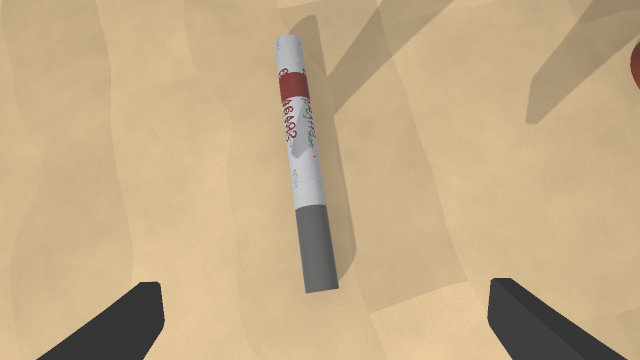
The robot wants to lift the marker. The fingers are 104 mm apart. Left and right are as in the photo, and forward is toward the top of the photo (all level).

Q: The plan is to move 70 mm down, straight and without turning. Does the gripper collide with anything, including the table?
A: Yes.

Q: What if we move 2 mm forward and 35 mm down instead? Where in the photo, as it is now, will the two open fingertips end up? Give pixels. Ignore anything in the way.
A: (199, 295) and (451, 292)
